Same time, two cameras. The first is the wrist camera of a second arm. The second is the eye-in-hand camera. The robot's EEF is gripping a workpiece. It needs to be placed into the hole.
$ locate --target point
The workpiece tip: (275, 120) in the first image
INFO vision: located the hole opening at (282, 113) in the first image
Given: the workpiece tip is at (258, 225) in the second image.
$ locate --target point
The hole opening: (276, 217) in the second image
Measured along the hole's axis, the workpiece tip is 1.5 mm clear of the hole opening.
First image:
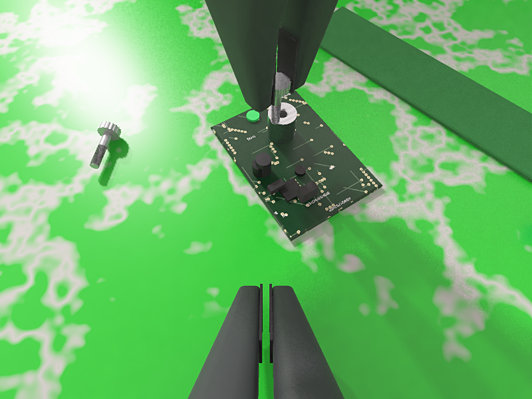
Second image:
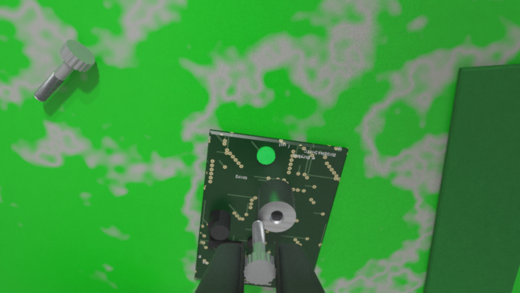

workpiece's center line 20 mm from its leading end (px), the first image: (277, 83)
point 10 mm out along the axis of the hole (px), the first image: (283, 96)
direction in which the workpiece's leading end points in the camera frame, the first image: [-0.03, 0.50, 0.86]
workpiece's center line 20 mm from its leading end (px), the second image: (260, 269)
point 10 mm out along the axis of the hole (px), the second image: (278, 236)
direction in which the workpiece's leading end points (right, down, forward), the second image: [-0.03, -0.46, 0.89]
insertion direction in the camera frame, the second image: [0.00, -0.46, 0.89]
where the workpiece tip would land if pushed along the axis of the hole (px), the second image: (258, 222)
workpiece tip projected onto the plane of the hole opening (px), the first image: (274, 123)
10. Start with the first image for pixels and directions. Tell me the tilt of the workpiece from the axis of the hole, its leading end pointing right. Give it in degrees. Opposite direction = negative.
-1
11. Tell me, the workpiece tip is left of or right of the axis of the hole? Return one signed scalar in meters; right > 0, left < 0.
-0.003
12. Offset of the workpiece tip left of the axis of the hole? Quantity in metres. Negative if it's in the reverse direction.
0.003
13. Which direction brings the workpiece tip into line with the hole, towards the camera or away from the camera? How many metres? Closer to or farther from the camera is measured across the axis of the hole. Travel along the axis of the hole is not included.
away, 0.006 m
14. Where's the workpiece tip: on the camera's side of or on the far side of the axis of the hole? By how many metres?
camera's side, 0.006 m
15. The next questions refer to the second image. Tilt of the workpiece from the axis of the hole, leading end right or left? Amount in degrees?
left, 2°
